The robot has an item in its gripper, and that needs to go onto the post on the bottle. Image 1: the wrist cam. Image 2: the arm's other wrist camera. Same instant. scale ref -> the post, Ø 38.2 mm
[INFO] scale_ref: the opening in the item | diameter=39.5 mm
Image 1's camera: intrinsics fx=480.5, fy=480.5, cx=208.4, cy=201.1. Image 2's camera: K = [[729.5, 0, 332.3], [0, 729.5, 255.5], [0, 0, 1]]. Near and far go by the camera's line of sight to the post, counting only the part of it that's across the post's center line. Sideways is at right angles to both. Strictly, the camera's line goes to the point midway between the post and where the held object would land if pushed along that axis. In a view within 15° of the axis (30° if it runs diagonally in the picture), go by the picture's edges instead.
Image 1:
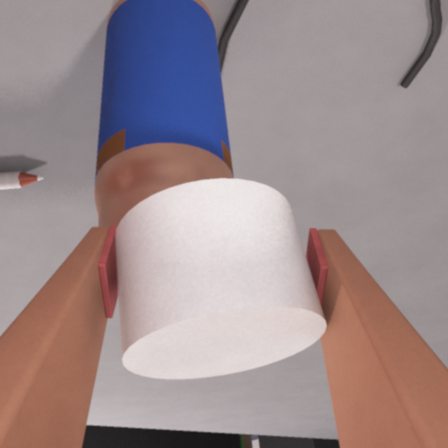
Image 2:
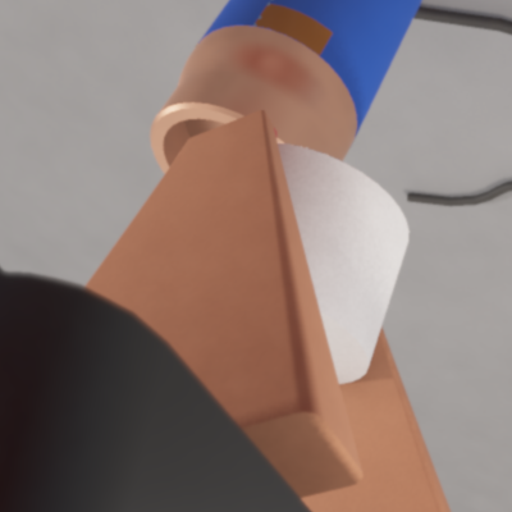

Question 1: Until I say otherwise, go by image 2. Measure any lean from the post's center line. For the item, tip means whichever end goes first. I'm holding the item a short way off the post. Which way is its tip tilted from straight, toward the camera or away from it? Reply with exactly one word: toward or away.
toward

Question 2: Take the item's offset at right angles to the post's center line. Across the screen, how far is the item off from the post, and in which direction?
18.3 mm to the right

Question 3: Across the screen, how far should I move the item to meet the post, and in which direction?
18.3 mm to the left

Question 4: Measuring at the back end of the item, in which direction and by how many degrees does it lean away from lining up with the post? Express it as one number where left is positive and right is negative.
-4.0°

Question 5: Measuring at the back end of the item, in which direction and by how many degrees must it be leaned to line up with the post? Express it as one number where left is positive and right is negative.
+4.0°

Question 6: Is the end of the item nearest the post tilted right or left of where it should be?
left
